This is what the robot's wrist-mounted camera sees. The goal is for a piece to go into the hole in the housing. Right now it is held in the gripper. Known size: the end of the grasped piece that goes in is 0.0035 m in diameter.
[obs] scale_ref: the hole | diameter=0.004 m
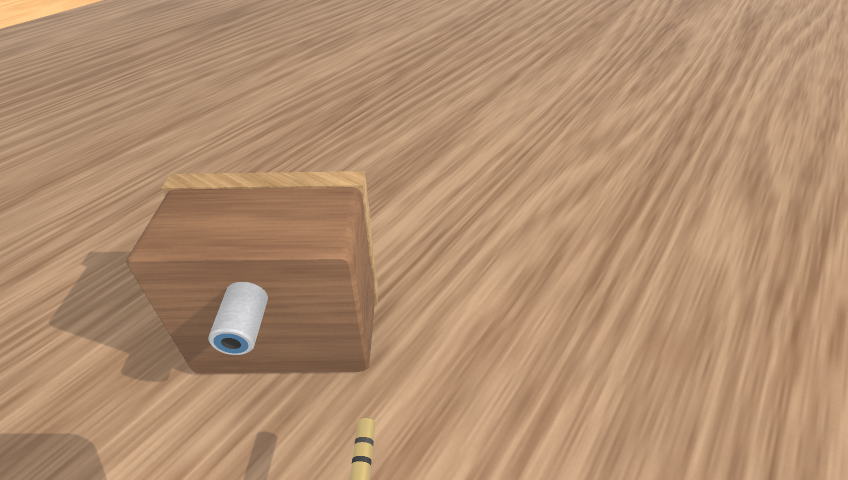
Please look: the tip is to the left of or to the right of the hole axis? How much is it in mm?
28.8 mm right
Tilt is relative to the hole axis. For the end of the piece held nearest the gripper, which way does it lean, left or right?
left
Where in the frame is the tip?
(367, 419)
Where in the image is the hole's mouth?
(231, 343)
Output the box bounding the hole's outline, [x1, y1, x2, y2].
[220, 337, 241, 349]
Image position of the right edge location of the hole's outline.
(241, 345)
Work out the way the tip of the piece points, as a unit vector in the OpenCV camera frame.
[0.04, -0.68, 0.73]
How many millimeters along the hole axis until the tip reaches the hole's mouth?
12.8 mm
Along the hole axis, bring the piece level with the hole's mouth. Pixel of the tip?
(371, 362)
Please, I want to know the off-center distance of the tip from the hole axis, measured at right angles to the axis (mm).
28.8
